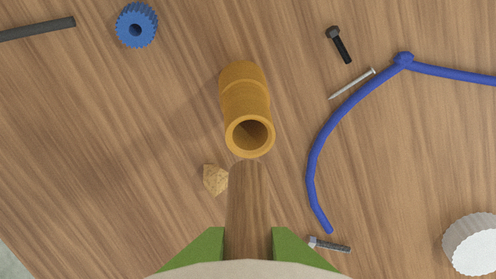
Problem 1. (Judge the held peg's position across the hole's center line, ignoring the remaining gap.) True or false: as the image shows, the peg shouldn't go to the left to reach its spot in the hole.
True

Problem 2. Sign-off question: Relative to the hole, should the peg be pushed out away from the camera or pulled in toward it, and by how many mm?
Out away from the camera, 3 mm

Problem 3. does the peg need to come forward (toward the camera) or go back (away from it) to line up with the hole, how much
back, 3 mm

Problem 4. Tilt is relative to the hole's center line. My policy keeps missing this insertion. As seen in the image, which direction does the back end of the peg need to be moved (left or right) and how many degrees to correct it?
Right, 4 degrees

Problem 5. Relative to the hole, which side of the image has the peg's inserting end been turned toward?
Right

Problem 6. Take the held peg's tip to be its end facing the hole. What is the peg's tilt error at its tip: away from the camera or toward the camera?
The tip is off by 2° away from the camera.
